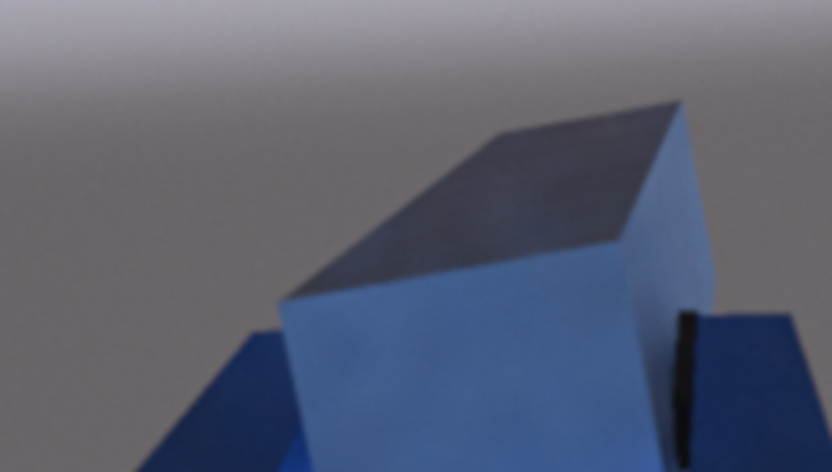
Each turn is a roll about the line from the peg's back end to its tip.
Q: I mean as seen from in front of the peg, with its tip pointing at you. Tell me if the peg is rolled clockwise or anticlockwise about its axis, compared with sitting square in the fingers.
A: Clockwise
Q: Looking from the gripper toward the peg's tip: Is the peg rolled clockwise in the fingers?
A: No
